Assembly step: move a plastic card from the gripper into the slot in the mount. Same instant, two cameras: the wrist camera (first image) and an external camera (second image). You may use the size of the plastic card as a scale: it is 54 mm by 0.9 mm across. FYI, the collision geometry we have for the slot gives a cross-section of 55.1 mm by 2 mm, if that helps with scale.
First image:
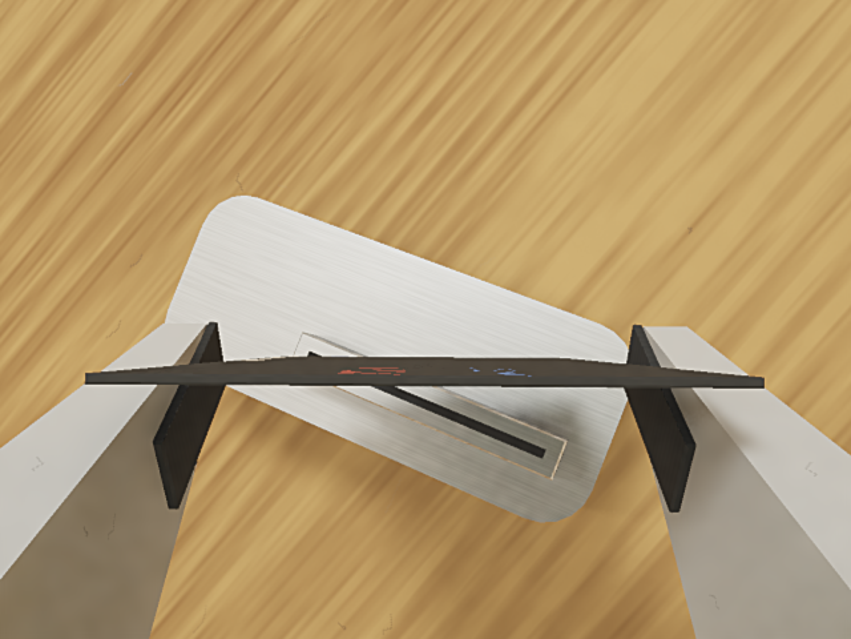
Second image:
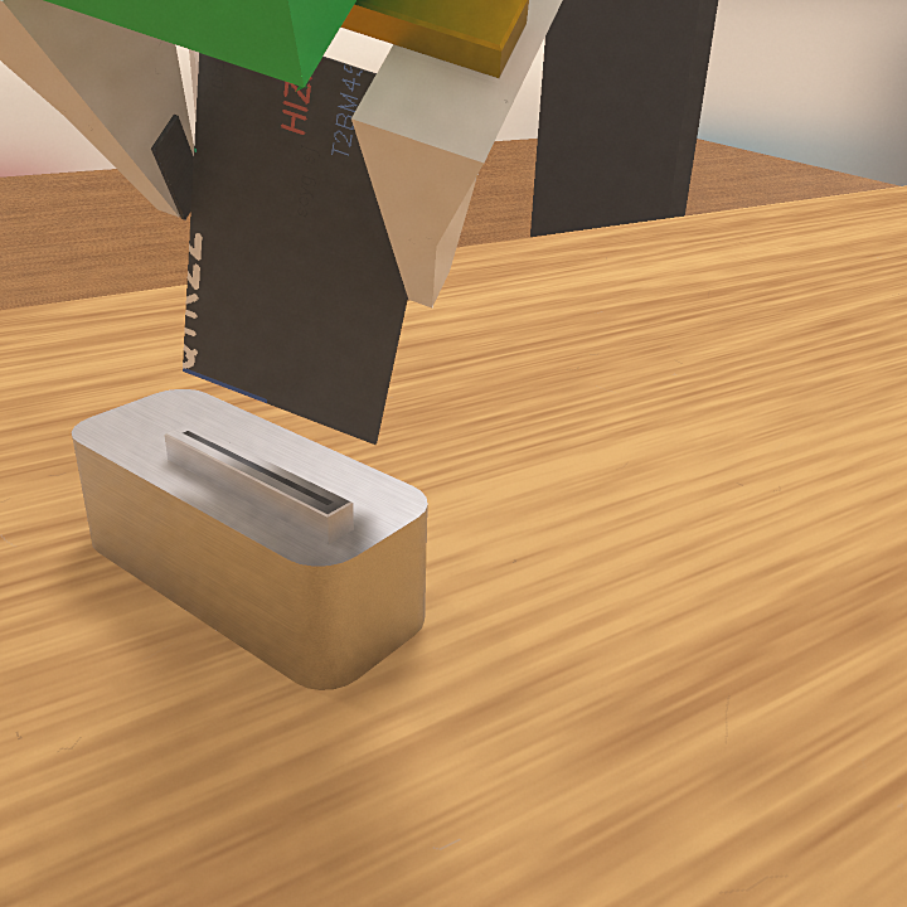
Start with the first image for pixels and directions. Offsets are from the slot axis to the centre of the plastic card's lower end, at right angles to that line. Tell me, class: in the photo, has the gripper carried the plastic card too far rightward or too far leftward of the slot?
It has carried it too far rightward.
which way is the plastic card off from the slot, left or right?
right
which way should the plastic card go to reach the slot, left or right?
left
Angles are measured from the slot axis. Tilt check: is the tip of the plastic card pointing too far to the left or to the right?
left
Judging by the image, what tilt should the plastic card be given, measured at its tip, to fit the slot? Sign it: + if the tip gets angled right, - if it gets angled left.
12°
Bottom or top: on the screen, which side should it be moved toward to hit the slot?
bottom
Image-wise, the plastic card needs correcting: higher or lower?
Lower
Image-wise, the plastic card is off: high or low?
High
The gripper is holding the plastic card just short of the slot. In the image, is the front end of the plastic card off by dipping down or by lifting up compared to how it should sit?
up
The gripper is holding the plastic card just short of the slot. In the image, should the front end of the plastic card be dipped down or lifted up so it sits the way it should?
down
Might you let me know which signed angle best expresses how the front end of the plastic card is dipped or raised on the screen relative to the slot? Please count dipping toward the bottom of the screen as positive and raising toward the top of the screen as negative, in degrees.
-5°
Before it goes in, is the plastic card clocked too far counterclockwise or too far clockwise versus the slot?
counterclockwise
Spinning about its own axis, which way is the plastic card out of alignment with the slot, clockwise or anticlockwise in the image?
It's out anticlockwise.
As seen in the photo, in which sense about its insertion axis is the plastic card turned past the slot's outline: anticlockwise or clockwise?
anticlockwise
